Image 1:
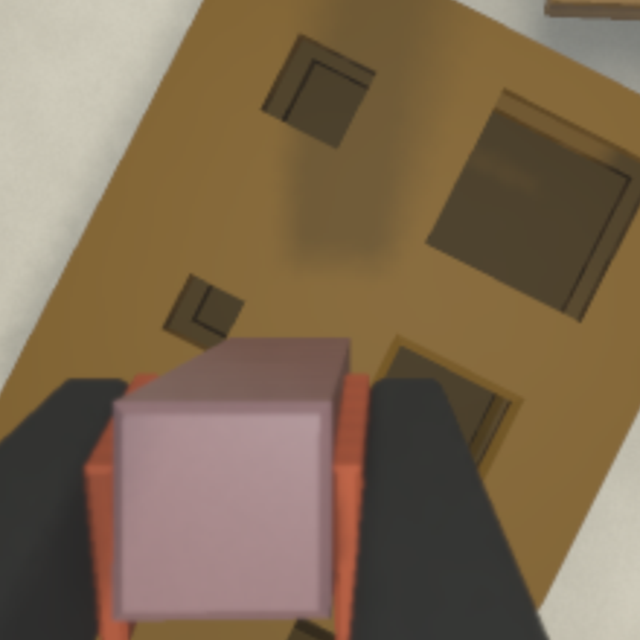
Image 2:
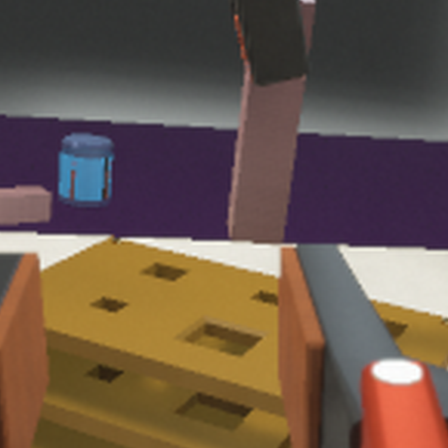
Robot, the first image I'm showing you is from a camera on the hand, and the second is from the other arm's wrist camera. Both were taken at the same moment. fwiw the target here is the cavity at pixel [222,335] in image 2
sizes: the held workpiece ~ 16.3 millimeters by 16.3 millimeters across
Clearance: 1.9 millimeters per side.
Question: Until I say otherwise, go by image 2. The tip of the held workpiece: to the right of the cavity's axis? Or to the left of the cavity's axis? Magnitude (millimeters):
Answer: right, 6.3 mm

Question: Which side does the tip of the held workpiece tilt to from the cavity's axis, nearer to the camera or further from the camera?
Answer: further

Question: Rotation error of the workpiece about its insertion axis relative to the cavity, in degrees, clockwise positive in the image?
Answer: -27

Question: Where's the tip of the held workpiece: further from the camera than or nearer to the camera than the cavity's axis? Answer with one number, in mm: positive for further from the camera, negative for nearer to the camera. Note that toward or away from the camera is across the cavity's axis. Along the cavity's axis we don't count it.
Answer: 19.9

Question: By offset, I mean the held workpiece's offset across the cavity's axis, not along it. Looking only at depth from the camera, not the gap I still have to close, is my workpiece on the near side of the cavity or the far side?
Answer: It's on the far side.

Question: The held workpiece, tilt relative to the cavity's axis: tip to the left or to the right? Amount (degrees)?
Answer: 0 degrees
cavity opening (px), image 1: (428, 430)
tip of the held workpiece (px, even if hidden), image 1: (291, 396)
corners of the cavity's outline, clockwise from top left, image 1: (400, 345), (512, 402), (455, 515), (343, 457)
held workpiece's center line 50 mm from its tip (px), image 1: (255, 455)
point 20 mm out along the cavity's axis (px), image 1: (429, 450)
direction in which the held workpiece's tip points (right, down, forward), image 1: [-0.04, 0.03, 1.00]
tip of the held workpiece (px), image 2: (254, 235)
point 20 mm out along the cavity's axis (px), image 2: (228, 275)
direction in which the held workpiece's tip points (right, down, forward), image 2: [-0.09, 0.93, 0.36]
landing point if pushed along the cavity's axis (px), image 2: (244, 314)
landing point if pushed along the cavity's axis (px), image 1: (309, 376)
